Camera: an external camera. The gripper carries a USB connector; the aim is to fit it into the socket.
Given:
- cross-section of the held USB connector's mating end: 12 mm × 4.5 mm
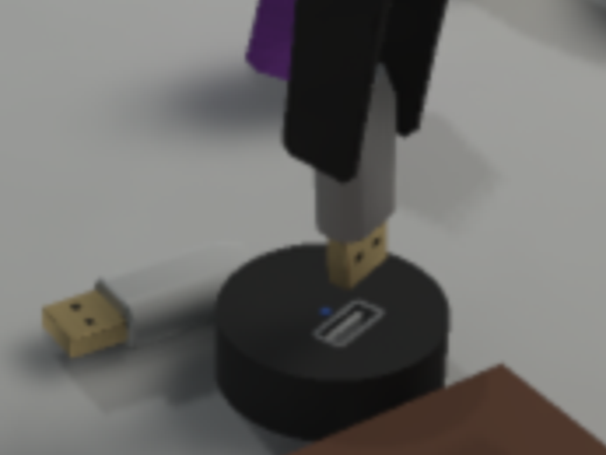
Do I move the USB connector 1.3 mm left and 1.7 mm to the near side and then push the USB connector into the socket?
Not yet. Tilt the USB connector's rear end 4 degrees right and 5 degrees to the far side, pivoting on its tip. Then make that move, and slide it straight in.
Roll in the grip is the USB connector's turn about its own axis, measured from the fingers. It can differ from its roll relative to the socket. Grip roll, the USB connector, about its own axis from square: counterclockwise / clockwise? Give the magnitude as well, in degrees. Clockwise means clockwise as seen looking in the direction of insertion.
2 degrees clockwise
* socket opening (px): (348, 323)
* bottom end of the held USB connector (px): (358, 269)
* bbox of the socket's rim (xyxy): [318, 303, 379, 344]
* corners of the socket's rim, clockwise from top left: (318, 334), (357, 303), (379, 312), (339, 344)
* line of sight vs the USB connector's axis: 50 degrees
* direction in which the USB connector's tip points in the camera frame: [0.08, 0.74, 0.66]
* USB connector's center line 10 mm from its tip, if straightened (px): (360, 223)
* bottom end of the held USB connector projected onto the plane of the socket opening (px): (355, 318)
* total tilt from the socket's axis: 6 degrees
